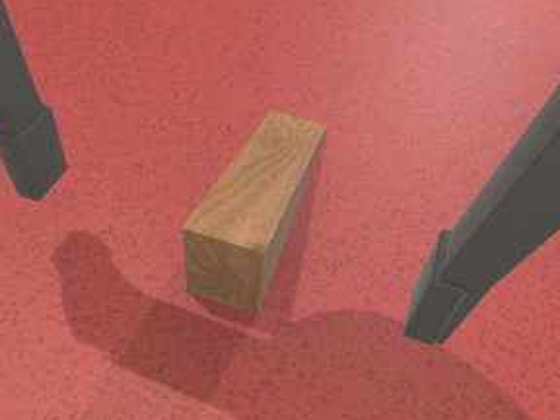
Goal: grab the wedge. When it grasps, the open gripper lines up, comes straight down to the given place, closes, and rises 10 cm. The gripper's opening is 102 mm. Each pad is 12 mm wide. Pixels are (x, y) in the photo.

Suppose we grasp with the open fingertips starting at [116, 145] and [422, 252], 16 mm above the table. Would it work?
Yes.
